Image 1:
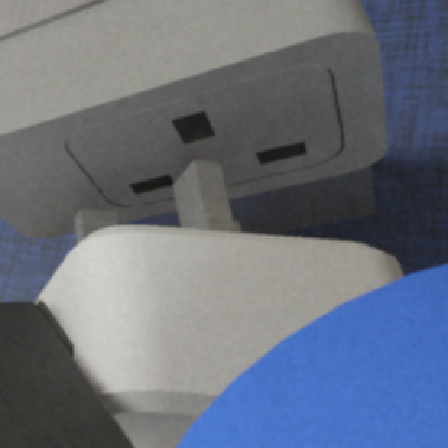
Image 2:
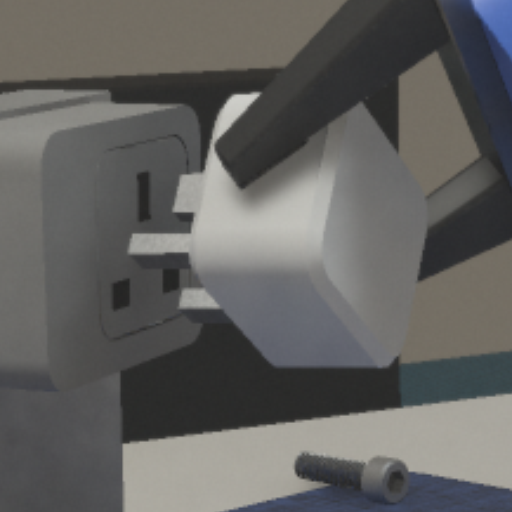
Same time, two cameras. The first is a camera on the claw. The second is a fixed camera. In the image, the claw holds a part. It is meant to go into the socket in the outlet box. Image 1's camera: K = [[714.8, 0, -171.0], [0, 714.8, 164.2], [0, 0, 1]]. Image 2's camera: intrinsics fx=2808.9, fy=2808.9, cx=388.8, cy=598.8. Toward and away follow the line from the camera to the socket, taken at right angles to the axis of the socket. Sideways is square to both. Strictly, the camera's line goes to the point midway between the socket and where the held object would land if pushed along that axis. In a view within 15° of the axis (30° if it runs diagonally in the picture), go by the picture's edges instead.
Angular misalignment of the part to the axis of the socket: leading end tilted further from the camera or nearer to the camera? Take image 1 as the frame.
Further
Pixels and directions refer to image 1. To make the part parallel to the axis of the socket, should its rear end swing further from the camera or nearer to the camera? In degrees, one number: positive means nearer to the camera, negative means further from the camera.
-3
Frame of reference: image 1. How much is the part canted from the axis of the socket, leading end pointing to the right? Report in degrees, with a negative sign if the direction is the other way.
3
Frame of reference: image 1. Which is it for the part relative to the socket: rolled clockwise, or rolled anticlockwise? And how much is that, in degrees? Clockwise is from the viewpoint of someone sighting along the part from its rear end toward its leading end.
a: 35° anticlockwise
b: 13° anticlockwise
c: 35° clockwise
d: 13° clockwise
c
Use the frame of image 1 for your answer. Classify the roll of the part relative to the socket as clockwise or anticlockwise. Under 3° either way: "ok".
Clockwise
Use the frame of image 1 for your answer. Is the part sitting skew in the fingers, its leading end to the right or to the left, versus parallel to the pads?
Right
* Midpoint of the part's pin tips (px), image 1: [176, 193]
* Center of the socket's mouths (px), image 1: [203, 147]
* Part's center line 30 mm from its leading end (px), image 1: [207, 365]
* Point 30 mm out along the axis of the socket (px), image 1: [248, 312]
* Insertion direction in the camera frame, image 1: [0.03, -0.87, 0.50]
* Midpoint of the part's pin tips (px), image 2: [171, 233]
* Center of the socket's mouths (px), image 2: [145, 236]
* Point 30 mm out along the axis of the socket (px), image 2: [291, 242]
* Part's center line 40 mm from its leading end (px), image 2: [367, 232]
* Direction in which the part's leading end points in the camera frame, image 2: [-0.92, -0.04, 0.39]
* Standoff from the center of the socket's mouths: 8.2 mm
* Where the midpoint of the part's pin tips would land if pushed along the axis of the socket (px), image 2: [131, 232]
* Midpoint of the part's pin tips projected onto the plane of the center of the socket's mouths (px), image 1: [166, 152]
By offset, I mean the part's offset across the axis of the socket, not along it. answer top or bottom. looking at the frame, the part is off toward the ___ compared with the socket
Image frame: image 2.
top
